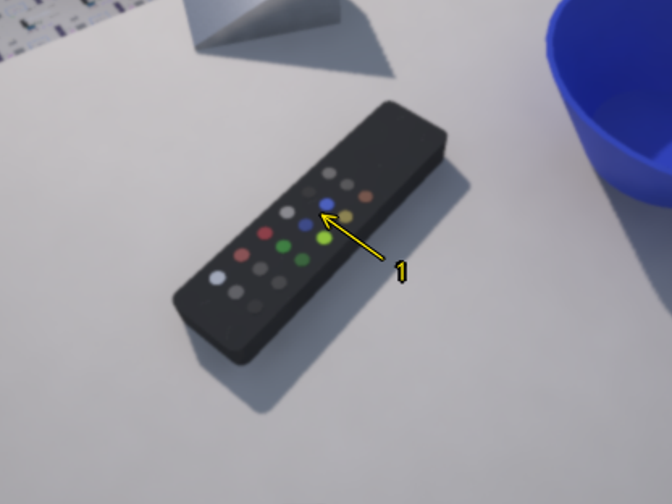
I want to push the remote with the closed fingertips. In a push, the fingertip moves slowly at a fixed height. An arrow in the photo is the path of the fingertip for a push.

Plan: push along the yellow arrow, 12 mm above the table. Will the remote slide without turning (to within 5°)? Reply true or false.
true
